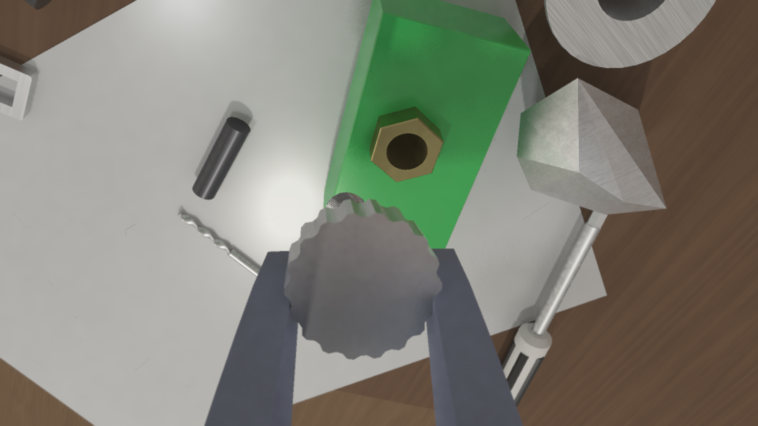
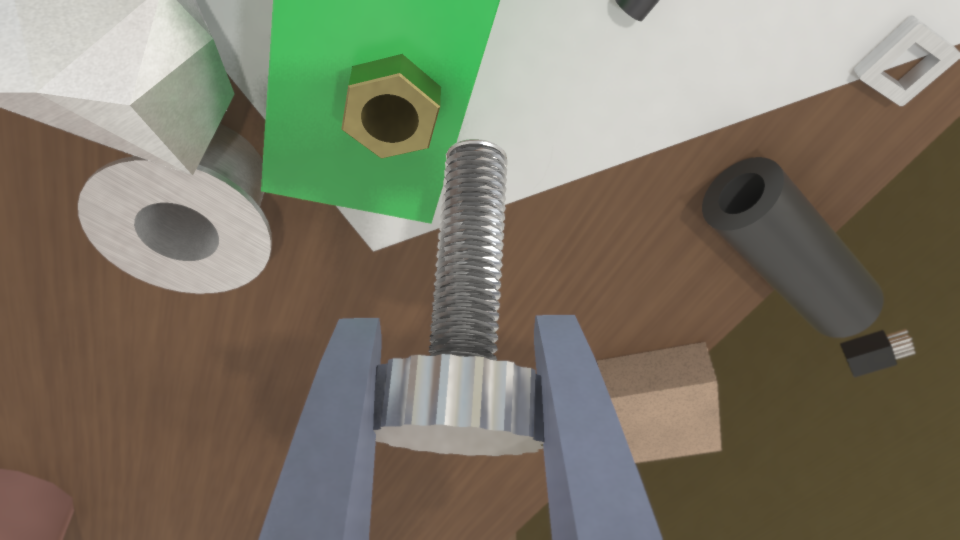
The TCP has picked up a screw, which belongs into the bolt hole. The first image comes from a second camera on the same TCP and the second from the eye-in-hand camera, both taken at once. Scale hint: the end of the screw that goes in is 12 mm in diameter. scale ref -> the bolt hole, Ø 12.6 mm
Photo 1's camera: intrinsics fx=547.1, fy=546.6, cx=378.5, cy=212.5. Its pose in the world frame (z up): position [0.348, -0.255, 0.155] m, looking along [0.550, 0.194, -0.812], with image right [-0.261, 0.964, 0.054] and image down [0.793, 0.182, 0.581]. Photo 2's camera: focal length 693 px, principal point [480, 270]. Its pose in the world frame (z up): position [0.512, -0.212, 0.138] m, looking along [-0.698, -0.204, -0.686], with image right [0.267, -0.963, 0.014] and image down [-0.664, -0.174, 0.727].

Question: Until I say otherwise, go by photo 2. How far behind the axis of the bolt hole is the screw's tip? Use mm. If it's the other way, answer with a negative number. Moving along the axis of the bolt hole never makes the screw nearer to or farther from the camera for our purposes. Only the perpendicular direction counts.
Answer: -8.2

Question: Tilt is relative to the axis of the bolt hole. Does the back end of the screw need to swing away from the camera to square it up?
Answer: No

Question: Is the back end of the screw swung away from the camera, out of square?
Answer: Yes

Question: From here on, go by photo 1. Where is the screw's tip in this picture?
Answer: [345, 212]

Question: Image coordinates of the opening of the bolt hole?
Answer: [407, 151]

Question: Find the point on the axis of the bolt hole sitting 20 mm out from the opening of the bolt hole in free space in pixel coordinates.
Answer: [414, 187]

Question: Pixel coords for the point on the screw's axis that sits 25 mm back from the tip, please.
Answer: [352, 240]

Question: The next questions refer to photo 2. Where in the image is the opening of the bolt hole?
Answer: [389, 119]

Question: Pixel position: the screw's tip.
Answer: [477, 155]

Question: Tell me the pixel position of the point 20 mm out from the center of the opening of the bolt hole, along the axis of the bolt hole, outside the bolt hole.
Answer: [382, 177]

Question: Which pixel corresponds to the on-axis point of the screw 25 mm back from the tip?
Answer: [468, 275]

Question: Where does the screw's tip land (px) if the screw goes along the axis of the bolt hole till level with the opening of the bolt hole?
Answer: [475, 93]

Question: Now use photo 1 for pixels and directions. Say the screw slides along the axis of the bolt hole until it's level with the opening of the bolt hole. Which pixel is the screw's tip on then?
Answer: [345, 172]

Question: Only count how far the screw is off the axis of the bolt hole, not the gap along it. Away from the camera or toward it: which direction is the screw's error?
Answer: Away from the camera.

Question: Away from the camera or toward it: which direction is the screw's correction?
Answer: Toward the camera.
